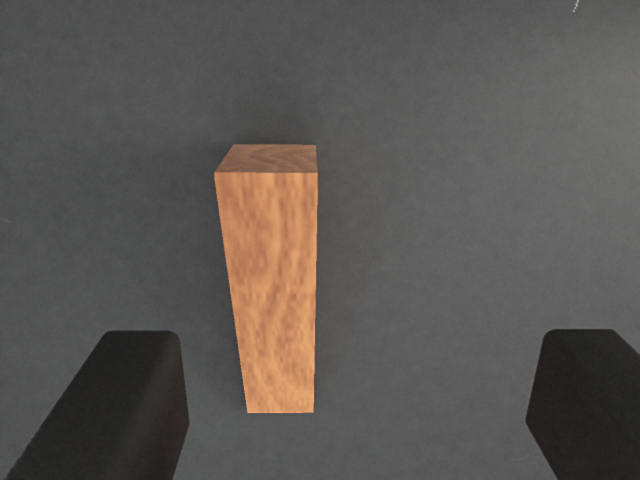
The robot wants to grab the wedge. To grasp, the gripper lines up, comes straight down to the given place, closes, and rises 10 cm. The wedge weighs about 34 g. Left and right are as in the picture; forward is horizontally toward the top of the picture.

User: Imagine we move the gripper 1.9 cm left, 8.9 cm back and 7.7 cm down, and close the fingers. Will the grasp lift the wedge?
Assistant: No.

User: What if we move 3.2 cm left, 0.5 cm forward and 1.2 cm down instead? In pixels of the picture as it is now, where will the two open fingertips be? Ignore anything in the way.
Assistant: [37, 324] and [356, 323]
